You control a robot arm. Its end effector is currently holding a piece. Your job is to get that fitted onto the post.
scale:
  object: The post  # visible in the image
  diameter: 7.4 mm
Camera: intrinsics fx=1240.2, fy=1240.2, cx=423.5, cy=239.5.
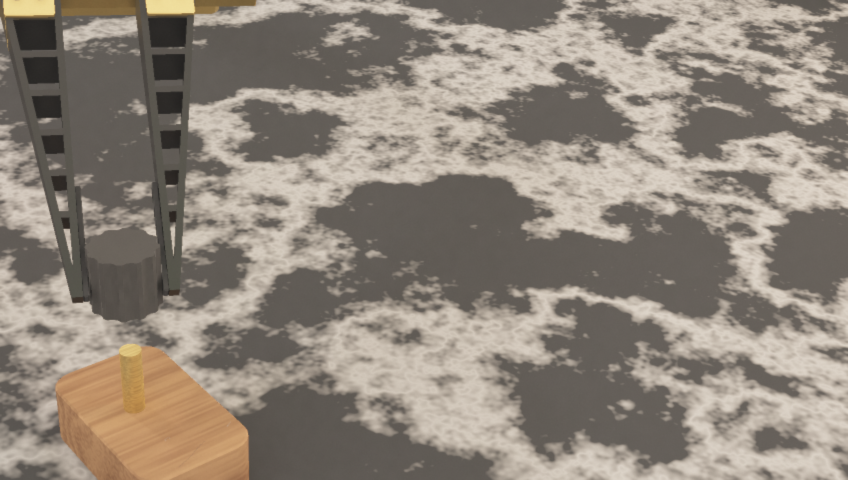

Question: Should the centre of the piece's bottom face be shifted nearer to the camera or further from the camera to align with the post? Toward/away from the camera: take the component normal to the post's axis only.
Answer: Nearer

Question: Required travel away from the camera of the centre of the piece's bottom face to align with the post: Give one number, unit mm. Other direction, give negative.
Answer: -1.6

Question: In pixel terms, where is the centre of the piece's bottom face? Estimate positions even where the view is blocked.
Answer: [126, 302]

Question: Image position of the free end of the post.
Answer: [130, 350]

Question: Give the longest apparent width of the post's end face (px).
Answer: 22 px

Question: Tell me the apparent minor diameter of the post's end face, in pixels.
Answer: 13 px

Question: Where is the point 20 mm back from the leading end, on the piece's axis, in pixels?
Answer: [122, 250]

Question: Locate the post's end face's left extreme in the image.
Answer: [118, 351]

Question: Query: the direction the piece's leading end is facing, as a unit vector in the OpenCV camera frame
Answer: [-0.06, 0.86, 0.51]

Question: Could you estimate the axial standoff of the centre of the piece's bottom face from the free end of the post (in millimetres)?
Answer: 18.5 mm

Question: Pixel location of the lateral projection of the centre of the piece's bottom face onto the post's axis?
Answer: [126, 304]

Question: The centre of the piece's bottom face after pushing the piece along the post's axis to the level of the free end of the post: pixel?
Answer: [130, 347]

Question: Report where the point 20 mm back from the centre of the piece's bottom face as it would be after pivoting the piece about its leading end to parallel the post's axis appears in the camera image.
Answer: [122, 250]

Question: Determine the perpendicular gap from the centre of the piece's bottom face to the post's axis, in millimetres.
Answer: 1.6 mm
